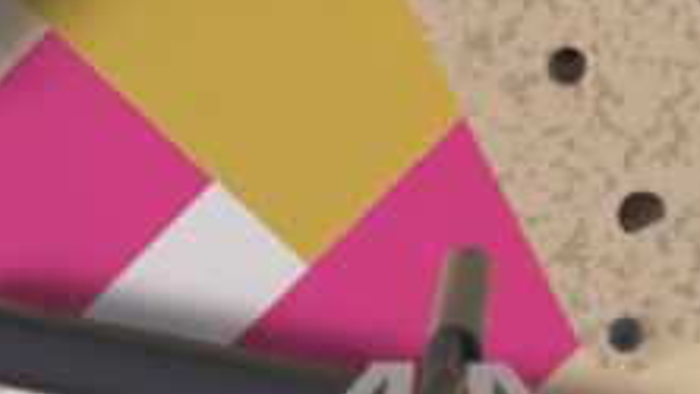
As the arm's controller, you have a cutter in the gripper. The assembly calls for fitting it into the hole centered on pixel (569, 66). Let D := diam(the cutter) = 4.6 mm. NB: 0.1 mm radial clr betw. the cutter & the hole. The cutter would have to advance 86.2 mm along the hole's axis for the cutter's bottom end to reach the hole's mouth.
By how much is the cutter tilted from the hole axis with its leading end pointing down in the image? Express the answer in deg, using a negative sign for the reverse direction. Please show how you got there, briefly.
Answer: Leading end at (468, 268)
30 mm back along its center line: (453, 363)
If it were straight, that would be at (466, 375)
The difference has a component of 12.6 px up in the image
At about 12.23 px/mm, that's 12.6 / 12.23 = 1.0 mm
Its tail end leans asin(1.0 / 30) = 2° that way, so its leading end points down in the image
=> 2
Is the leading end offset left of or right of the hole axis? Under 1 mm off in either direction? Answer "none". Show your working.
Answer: Leading end at (468, 268), hole at (569, 66)
Gap along the axis ≈ 86.2 mm
Pushed straight in, it lands at (471, 71)
Its miss has a component of 97.2 px left
Scale that way ≈ 8.21 px/mm
Offset = 97.2 / 8.21 = 11.8 mm
=> left
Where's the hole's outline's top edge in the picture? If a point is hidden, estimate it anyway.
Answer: (568, 47)
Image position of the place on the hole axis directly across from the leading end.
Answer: (601, 261)
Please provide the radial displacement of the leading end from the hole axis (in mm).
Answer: 11.8 mm
